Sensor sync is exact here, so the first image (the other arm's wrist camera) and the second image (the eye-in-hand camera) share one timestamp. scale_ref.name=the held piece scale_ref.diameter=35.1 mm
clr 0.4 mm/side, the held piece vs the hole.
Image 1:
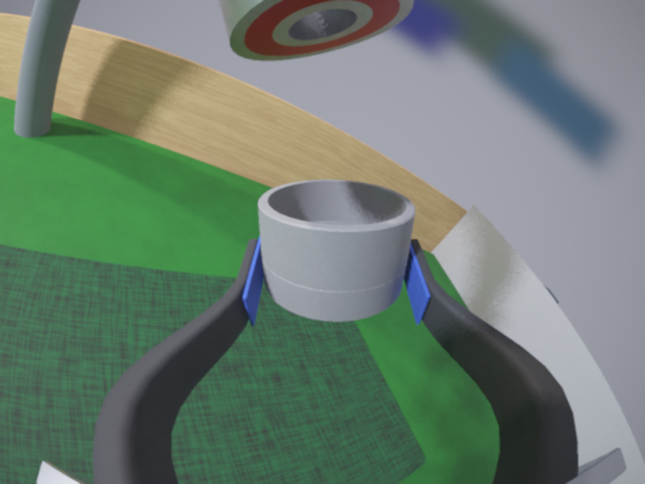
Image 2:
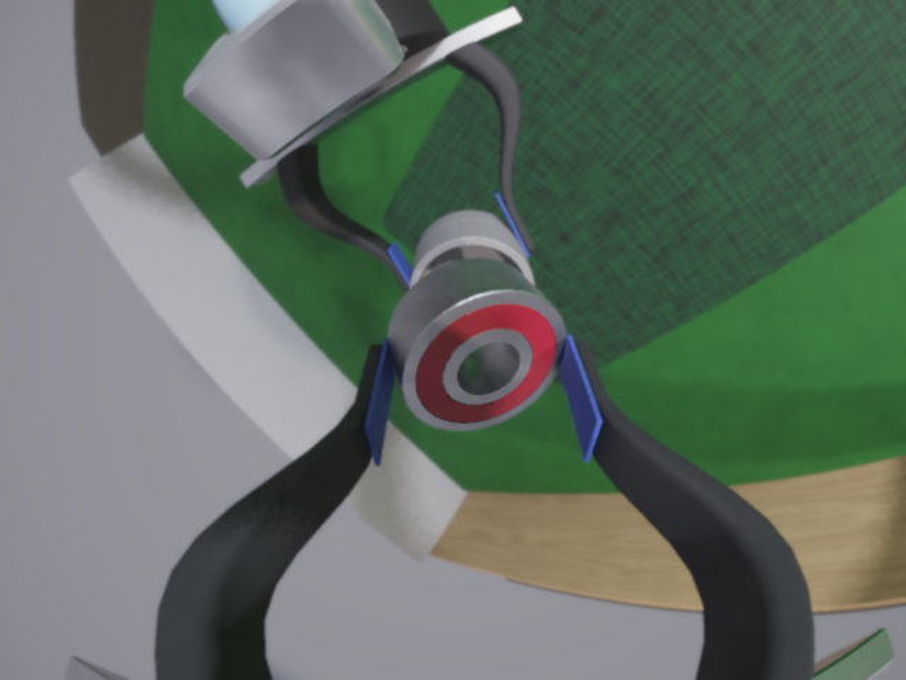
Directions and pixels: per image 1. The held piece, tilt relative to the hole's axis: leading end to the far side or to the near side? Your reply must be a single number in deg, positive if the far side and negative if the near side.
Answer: -7
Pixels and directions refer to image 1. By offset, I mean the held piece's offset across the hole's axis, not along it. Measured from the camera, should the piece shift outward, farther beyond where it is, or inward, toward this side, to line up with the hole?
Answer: Outward
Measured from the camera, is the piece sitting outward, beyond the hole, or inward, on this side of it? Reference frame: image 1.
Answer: Inward
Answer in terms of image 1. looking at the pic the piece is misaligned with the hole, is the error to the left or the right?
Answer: to the left
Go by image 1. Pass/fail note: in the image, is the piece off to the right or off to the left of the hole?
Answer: Off to the left
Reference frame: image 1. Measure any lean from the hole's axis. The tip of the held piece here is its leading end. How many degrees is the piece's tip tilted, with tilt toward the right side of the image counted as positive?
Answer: 17°
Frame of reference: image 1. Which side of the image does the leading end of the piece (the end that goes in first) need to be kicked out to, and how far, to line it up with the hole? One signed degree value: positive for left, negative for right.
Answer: 17°
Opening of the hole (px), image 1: (337, 198)
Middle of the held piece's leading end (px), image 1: (322, 25)
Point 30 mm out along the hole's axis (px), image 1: (341, 80)
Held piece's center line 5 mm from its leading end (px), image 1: (316, 4)
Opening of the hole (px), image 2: (472, 295)
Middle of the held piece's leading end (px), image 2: (466, 331)
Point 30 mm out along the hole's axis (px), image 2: (475, 355)
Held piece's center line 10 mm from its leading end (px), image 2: (482, 358)
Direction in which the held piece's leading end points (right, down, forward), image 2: [-0.31, -0.57, 0.76]
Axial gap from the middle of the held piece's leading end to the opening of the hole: 0.0396 m
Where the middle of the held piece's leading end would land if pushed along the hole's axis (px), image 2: (463, 252)
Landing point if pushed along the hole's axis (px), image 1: (318, 218)
